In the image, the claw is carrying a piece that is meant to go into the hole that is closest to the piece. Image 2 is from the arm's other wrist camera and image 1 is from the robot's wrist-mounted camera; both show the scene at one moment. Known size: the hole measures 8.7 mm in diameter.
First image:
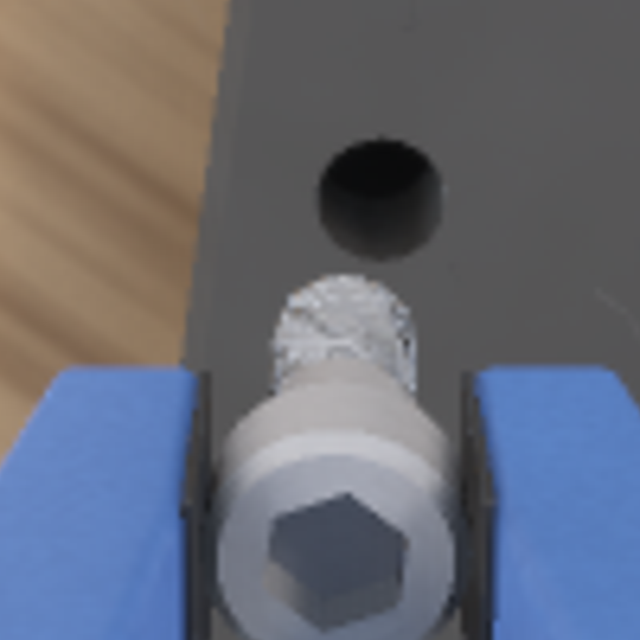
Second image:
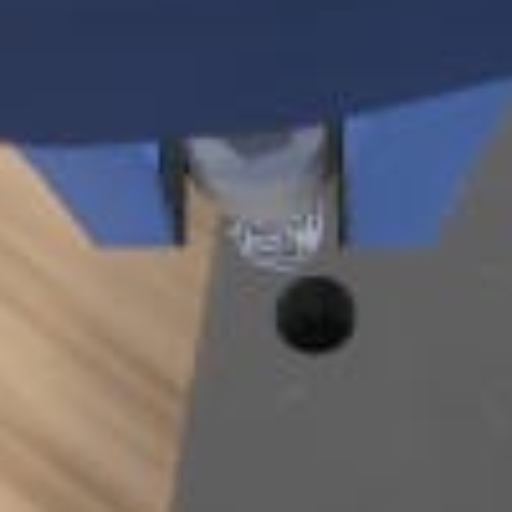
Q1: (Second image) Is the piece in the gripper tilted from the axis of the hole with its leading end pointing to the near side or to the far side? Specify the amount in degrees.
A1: far side, 1 degree
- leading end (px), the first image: (344, 338)
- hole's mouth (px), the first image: (380, 200)
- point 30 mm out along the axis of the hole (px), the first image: (395, 367)
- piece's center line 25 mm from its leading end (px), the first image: (336, 548)
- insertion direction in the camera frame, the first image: [0.00, -0.27, 0.96]
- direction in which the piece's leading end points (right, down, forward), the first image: [0.02, -0.30, 0.96]
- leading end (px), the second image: (278, 230)
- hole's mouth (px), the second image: (315, 314)
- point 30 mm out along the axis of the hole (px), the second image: (307, 211)
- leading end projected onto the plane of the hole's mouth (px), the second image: (289, 315)
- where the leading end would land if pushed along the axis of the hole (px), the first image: (340, 201)
